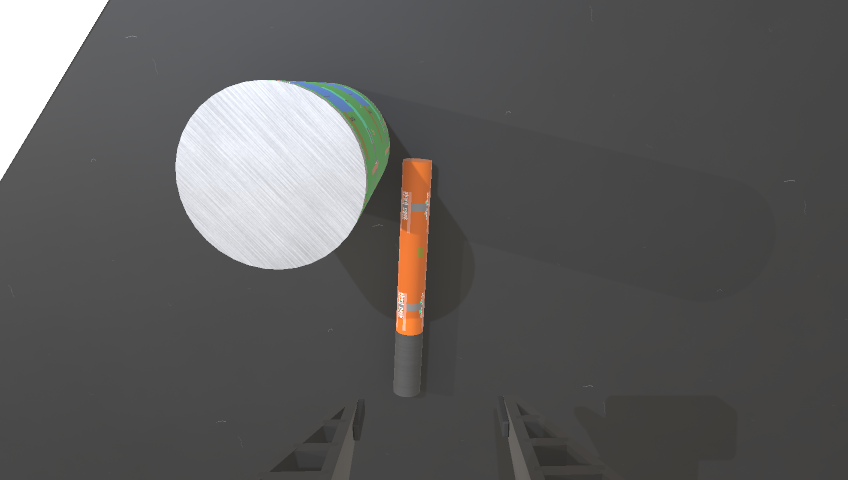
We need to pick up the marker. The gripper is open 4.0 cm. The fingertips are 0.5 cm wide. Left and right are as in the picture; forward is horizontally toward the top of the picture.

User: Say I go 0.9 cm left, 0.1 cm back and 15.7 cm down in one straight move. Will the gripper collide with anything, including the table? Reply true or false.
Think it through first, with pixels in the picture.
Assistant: Path of the gripper's tip: (430, 404) to (414, 256)
Height above the table: 16.3 cm to 0.6 cm
Nothing is in the way.
Answer: false
